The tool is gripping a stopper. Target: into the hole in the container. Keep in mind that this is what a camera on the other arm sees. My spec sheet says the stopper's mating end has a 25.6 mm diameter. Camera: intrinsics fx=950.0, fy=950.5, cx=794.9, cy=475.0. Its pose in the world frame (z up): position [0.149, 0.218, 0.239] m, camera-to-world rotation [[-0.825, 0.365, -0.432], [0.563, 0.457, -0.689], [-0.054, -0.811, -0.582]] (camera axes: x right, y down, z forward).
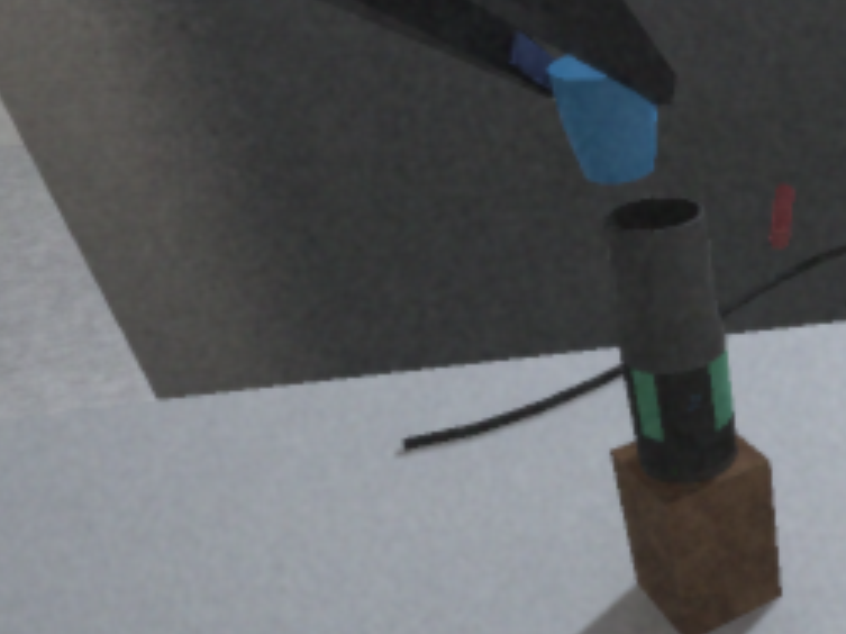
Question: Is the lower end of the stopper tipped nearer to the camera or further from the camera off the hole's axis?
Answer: further
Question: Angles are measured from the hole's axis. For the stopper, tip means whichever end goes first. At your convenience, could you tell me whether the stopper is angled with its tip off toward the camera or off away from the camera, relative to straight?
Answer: Away
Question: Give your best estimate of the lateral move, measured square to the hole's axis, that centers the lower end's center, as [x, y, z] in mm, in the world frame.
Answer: [-4.8, 8.1, 0.0]
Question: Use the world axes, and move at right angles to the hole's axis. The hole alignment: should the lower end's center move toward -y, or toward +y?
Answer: +y
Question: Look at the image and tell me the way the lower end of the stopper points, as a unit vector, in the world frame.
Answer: [-0.05, -0.05, -1.00]
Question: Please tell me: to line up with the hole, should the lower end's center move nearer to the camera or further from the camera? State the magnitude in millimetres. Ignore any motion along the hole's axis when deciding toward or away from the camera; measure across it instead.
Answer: Hard to tell from this view: somewhere between 8.0 mm nearer and 4.0 mm further. I'd look again from closer, or from another side.
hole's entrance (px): (653, 213)
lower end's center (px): (619, 169)
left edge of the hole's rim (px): (607, 218)
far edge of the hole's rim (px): (650, 198)
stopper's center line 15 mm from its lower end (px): (609, 115)
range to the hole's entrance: 28.4 cm
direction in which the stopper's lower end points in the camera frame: [0.06, 0.77, 0.64]
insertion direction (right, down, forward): [0.05, 0.81, 0.58]
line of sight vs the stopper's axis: 69°
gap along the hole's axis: 11.6 mm
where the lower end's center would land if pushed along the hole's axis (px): (626, 209)
